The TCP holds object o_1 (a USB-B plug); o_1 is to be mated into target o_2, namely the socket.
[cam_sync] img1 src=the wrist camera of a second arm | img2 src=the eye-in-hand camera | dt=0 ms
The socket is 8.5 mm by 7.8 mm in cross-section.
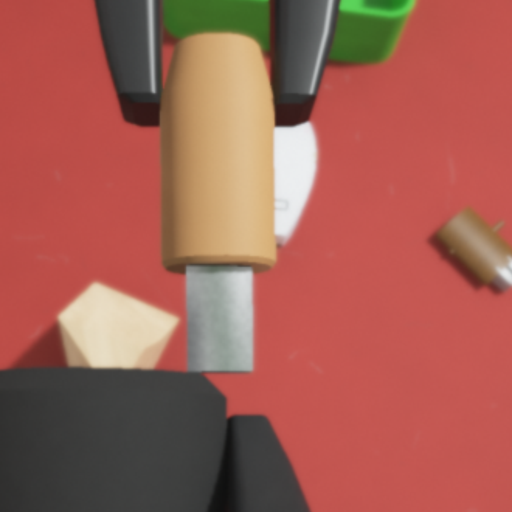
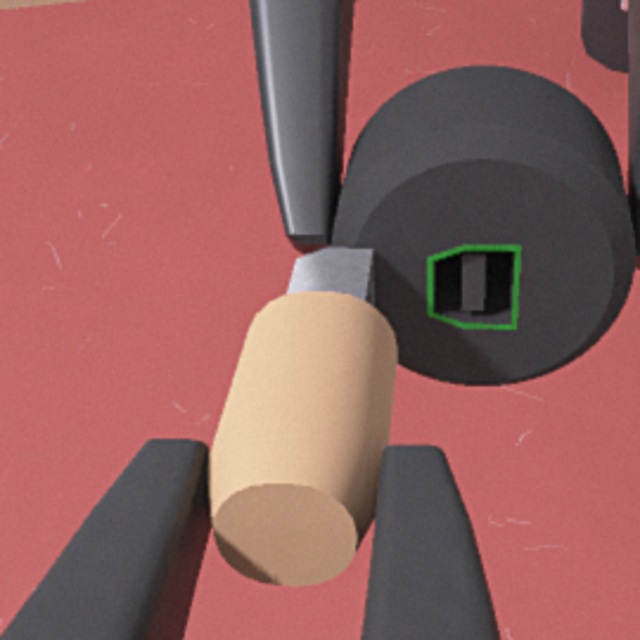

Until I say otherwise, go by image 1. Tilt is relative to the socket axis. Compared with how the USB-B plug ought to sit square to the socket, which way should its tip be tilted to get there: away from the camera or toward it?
Toward it

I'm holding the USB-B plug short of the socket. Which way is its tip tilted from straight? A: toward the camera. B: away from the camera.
B

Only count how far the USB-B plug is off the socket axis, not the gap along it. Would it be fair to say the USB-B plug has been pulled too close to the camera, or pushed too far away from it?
pulled

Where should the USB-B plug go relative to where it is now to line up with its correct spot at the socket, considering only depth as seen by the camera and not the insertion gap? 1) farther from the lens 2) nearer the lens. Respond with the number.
1

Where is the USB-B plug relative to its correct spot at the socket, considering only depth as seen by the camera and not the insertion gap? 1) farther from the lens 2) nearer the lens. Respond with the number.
2

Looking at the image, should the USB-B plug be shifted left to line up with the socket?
Yes

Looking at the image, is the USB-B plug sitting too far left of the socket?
No
